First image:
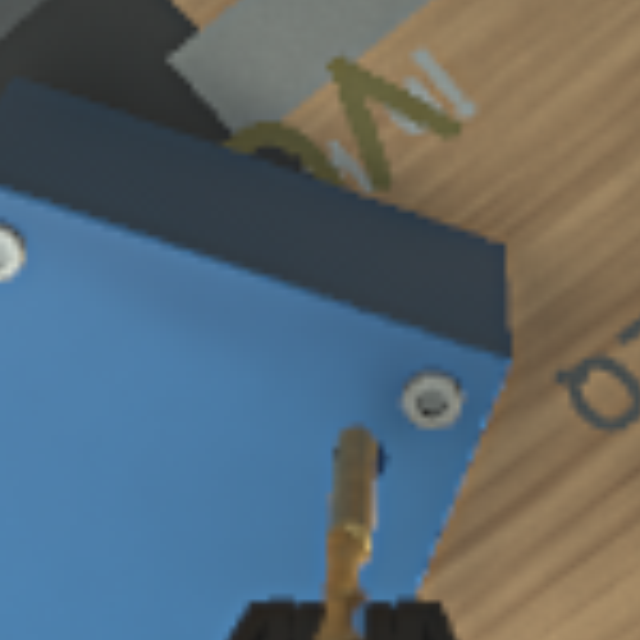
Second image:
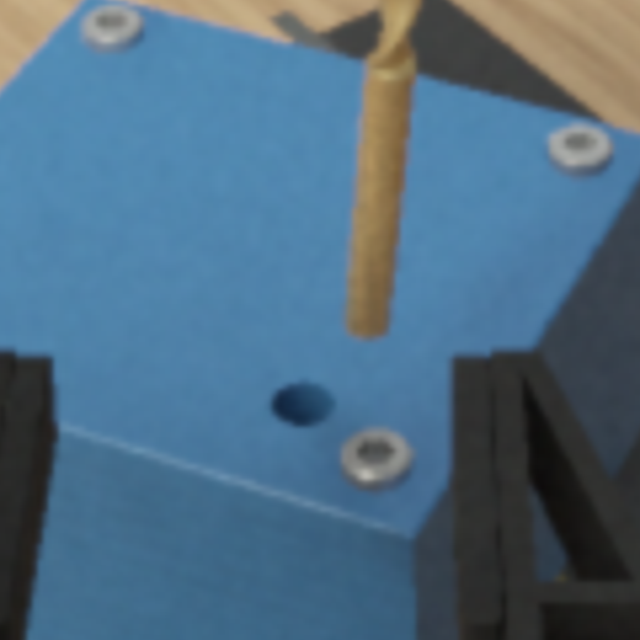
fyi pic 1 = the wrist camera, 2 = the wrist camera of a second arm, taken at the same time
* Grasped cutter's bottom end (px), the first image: (356, 443)
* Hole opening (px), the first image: (358, 459)
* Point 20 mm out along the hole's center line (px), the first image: (351, 557)
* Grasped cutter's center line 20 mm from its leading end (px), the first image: (350, 523)
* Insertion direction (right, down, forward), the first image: [0.00, -0.44, 0.90]
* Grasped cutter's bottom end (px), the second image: (366, 327)
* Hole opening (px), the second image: (302, 404)
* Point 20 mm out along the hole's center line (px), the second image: (292, 198)
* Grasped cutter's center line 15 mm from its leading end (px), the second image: (381, 171)
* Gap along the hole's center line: 8 mm
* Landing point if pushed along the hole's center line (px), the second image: (369, 407)
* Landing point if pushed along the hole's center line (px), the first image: (359, 407)
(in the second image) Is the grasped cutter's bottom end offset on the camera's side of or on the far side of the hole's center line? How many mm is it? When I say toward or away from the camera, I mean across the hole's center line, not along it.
1 mm to the camera's side
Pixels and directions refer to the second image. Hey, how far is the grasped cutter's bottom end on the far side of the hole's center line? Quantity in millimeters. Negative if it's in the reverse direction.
-1
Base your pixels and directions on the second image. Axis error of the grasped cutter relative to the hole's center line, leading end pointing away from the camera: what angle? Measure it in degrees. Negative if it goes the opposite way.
1.3
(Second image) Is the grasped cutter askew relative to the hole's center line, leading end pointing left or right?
Left
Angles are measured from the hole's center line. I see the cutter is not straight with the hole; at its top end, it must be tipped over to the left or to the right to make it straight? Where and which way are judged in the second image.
It must be tipped to the left.
